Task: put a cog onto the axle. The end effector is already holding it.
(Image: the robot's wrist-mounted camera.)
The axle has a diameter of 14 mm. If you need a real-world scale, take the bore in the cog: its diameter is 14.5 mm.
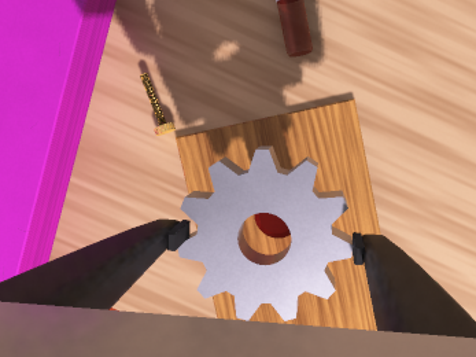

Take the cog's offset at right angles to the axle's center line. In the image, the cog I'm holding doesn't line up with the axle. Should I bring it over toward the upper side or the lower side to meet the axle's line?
upper

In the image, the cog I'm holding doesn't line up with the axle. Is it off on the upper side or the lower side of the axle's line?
lower

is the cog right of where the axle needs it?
no

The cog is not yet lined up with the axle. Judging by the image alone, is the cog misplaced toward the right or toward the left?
Toward the left

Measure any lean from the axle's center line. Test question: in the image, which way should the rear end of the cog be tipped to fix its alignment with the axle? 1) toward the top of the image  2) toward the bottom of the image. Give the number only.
1
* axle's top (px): [277, 215]
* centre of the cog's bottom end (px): [268, 230]
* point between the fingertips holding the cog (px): [271, 234]
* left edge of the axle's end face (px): [259, 214]
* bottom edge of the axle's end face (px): [277, 233]
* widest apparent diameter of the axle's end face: 37 px
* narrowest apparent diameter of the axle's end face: 37 px
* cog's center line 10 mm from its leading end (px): [264, 237]
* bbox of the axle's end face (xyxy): [259, 196, 296, 233]
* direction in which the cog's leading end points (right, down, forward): [0.04, -0.25, 0.97]
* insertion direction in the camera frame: [0.02, -0.14, 0.99]

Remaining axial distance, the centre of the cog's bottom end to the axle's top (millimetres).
Can't tell exactly when looking along the axis: about 0 to 13 mm. A look from the side would settle it.
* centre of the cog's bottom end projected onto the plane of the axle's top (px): [269, 229]
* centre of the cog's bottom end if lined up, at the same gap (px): [277, 215]
